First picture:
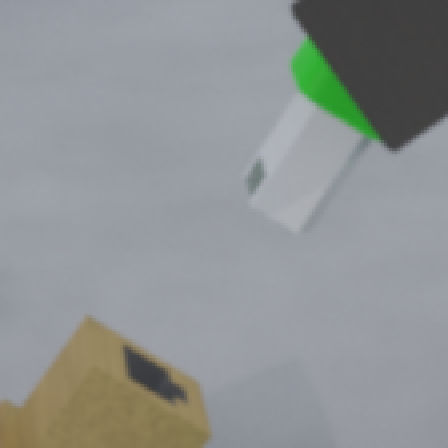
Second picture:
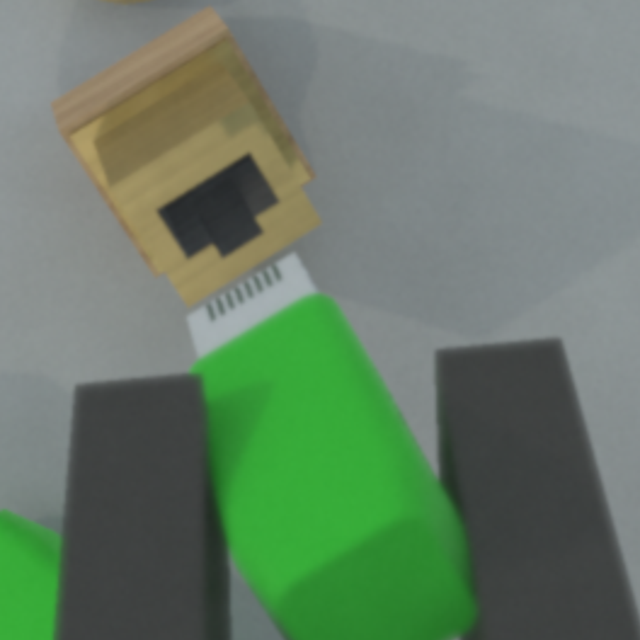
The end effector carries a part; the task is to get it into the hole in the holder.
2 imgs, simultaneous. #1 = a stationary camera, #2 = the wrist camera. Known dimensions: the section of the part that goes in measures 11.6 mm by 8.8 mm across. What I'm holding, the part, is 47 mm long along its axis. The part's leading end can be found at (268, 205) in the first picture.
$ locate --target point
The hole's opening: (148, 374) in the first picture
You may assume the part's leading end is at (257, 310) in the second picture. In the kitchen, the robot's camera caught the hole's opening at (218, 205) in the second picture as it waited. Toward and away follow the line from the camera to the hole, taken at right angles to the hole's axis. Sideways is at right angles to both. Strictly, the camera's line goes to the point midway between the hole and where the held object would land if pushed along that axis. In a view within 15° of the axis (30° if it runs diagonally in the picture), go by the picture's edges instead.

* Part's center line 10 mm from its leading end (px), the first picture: (313, 139)
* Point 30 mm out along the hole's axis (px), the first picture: (287, 184)
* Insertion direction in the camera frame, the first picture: [-0.60, 0.77, 0.21]
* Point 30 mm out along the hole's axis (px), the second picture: (281, 323)
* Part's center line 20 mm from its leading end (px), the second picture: (298, 411)
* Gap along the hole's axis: 26.8 mm
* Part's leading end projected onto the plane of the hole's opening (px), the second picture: (204, 207)
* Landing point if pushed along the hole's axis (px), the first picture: (144, 375)
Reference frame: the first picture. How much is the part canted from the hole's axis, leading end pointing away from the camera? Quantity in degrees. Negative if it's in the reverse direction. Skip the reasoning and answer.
2.6
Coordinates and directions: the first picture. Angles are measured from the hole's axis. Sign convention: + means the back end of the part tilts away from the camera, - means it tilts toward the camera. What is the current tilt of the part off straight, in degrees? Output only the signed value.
-2.6
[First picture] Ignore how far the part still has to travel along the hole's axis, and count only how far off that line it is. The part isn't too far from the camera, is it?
No, it isn't.
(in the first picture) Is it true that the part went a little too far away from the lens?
No
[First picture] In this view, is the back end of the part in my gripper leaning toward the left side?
Yes
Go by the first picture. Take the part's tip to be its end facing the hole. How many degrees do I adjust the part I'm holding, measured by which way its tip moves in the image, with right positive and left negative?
-2.2°
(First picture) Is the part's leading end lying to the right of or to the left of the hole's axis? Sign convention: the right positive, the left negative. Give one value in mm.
-0.3
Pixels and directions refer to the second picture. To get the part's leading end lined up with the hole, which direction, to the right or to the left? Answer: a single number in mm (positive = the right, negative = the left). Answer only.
1.4
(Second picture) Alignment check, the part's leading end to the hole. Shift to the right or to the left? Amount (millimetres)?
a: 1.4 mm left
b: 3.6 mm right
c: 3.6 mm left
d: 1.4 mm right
d
